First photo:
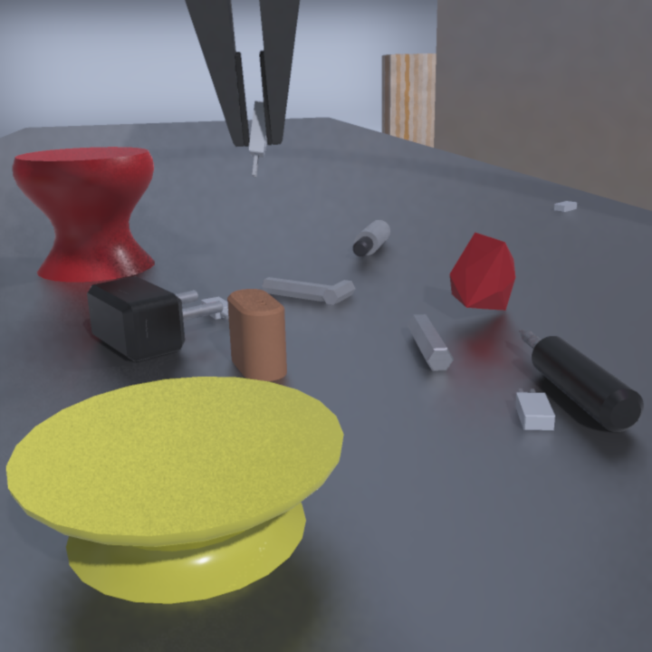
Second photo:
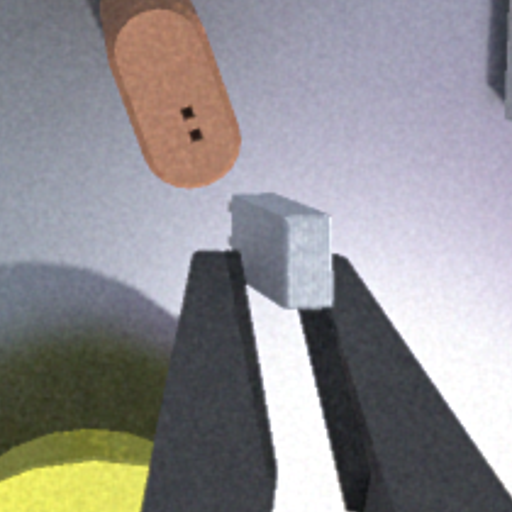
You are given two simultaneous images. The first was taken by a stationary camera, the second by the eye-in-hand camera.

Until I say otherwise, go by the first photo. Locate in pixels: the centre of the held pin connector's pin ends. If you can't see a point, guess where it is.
[254, 175]
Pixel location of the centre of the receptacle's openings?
[261, 302]
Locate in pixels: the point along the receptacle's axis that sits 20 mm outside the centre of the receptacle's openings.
[258, 241]
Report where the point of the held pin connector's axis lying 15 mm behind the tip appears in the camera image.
[260, 127]
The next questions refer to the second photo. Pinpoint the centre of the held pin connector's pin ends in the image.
[232, 223]
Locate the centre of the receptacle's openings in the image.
[191, 124]
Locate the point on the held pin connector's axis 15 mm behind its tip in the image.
[281, 248]
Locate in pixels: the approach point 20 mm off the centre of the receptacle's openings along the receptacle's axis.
[210, 181]
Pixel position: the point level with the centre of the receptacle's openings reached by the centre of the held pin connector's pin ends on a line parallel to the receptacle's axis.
[188, 98]
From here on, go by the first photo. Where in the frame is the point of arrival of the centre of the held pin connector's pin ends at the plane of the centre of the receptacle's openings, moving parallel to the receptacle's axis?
[260, 299]
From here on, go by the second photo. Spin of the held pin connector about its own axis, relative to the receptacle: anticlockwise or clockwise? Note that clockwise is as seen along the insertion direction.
clockwise
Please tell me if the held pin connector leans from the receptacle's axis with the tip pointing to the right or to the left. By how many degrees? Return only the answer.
left, 14°
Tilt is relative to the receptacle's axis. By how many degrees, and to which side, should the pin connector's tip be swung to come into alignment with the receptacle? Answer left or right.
14 degrees, right
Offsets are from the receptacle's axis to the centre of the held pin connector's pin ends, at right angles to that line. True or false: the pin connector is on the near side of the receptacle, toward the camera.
True
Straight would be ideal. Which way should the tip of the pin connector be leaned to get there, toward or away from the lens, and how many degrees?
Toward the lens, 12°
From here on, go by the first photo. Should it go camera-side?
Yes.
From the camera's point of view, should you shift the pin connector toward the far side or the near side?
The near side
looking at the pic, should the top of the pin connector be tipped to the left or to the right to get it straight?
left
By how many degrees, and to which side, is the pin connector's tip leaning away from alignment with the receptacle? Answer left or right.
10 degrees, left
